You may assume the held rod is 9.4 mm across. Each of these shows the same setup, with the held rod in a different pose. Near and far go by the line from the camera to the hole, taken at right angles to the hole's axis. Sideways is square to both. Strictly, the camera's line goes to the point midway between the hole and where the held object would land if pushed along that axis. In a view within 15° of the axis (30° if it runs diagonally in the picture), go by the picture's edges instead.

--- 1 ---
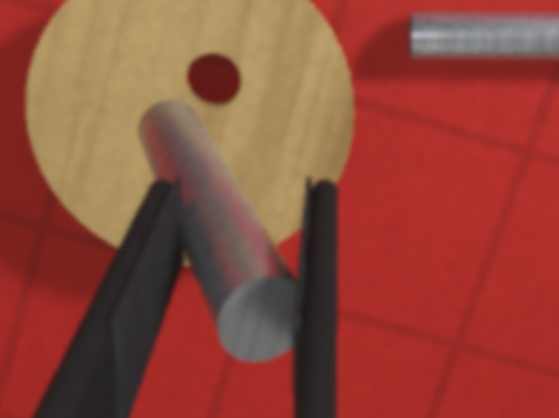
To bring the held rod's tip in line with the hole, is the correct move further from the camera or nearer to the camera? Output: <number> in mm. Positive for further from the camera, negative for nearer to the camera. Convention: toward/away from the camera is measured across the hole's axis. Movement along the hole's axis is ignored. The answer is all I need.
-1.6

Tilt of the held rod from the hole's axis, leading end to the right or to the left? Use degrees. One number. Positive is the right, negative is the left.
-19

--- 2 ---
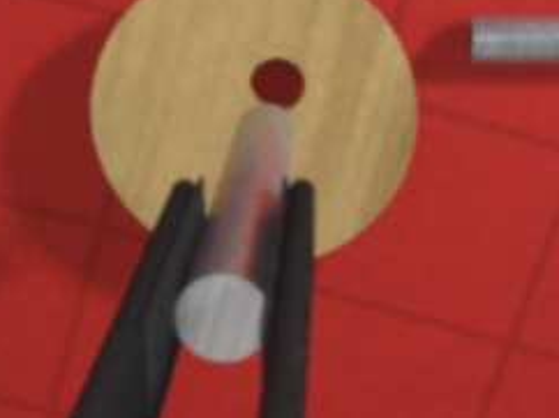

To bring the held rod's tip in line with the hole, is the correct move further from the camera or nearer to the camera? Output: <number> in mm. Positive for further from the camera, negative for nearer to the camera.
0.0

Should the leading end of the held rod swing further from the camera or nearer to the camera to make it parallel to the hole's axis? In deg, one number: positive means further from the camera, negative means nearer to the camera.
0

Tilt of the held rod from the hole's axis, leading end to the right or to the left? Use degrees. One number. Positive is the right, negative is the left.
0

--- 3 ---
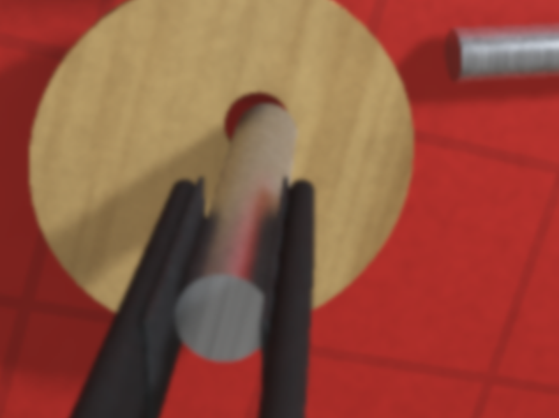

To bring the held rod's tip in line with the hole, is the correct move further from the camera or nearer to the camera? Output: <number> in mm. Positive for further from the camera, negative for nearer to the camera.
-1.6

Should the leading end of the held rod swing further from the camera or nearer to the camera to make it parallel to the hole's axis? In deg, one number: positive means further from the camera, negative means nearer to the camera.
-5

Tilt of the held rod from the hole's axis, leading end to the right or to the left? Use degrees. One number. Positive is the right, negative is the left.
11

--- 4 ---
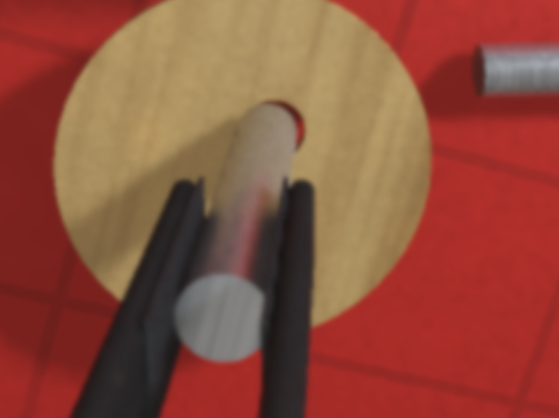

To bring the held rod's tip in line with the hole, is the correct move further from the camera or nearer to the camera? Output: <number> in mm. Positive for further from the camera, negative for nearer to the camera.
0.9

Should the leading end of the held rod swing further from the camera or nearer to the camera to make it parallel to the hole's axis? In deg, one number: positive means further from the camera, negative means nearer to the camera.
0

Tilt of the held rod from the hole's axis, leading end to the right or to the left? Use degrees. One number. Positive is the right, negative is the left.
6

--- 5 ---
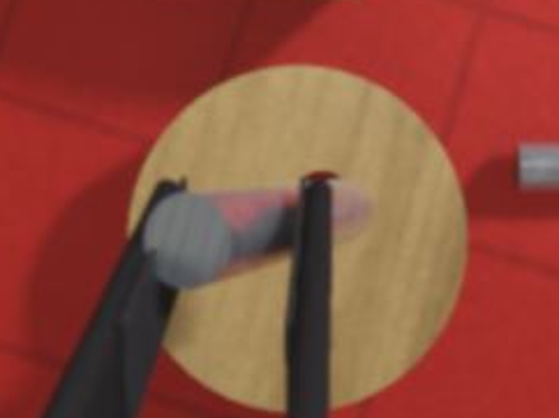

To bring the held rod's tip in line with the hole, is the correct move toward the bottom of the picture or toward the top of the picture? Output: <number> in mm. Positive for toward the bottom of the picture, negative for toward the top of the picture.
-0.1

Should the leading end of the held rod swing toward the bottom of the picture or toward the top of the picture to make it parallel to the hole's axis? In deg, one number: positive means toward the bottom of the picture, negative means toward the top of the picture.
-1

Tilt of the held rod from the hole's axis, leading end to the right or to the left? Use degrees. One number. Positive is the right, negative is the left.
16

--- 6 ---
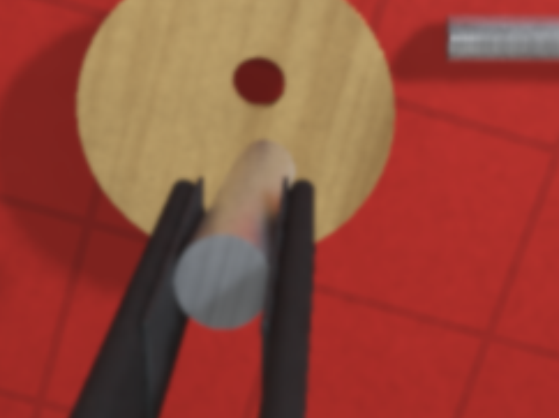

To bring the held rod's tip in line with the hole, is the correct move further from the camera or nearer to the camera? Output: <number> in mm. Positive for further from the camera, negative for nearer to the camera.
-3.6

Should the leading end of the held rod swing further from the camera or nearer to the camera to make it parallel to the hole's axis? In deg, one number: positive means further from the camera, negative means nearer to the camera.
-10

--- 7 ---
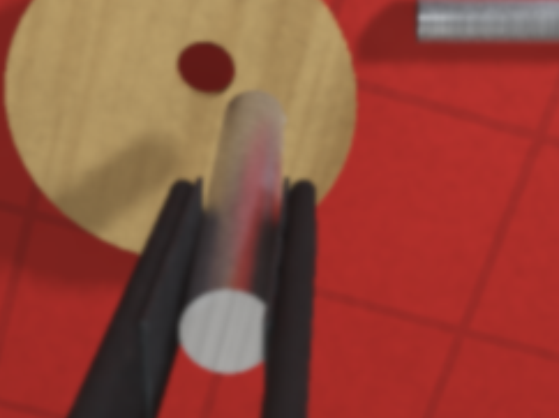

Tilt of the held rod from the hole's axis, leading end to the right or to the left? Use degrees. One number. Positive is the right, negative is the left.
-2

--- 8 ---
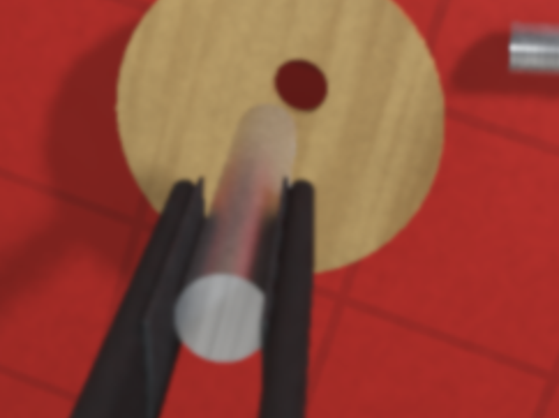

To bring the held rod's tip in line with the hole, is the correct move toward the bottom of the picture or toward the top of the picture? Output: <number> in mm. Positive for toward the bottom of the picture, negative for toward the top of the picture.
-1.4

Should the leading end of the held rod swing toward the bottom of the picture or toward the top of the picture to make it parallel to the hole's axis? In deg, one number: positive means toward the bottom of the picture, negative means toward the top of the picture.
1

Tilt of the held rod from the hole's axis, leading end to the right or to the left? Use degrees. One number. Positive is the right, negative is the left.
-9
